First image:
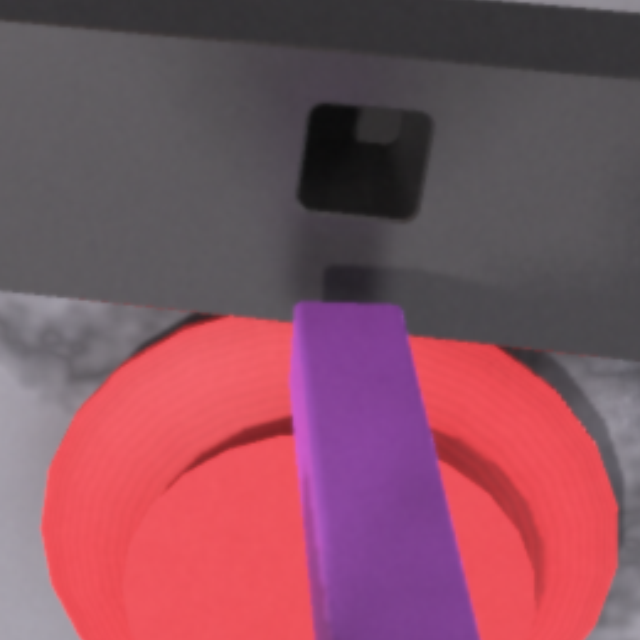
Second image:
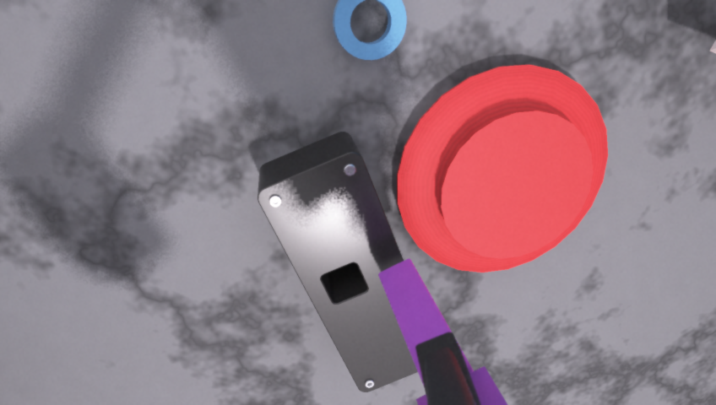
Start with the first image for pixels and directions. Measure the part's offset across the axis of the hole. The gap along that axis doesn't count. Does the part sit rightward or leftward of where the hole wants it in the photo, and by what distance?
Leftward, 5.1 mm

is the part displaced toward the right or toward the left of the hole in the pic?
toward the left

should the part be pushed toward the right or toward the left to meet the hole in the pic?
toward the right

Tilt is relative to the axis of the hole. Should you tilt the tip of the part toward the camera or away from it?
away

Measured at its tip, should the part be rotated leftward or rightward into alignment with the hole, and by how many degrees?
Rightward, 2°

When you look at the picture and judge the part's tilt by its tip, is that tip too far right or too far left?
The tip is too far left.

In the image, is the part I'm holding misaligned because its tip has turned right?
No

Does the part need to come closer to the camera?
Yes.

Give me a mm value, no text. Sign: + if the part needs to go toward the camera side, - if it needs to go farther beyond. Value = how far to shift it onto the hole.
19.2

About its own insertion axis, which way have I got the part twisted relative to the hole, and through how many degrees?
Counterclockwise, through 4 degrees.

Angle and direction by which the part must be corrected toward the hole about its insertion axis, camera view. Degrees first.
4° clockwise

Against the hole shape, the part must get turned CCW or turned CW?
CW
